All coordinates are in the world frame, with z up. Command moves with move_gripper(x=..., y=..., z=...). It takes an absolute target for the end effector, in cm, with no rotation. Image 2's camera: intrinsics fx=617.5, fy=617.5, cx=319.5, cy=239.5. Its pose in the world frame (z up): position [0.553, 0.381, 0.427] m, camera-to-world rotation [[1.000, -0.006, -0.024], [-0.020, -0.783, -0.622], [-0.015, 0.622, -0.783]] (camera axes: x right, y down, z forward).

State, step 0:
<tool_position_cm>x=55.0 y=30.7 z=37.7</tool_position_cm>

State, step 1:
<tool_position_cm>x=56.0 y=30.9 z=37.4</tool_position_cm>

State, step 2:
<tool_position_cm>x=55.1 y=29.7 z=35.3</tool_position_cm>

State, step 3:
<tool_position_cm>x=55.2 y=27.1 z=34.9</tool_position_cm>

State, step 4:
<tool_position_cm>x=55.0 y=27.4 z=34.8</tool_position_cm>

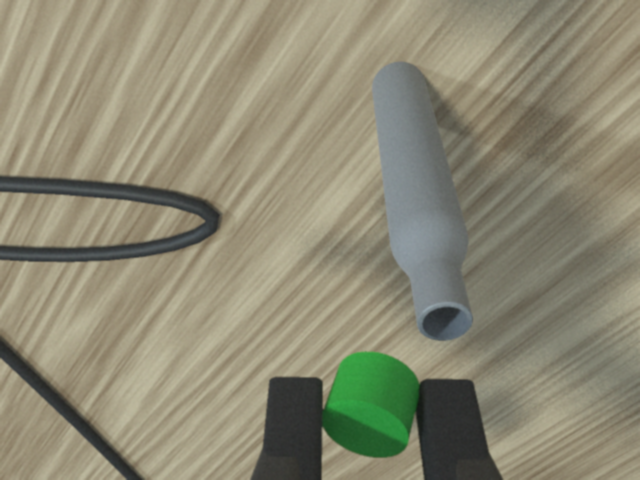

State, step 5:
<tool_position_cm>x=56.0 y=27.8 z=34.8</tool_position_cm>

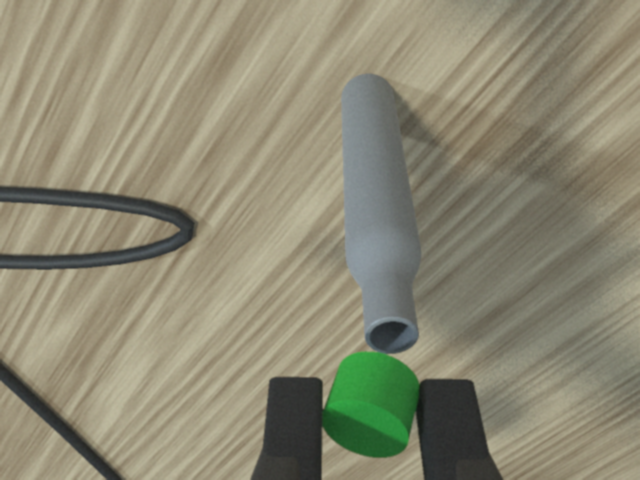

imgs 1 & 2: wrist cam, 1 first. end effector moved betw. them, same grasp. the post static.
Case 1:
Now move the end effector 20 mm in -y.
move_gripper(x=56.0, y=25.8, z=34.8)
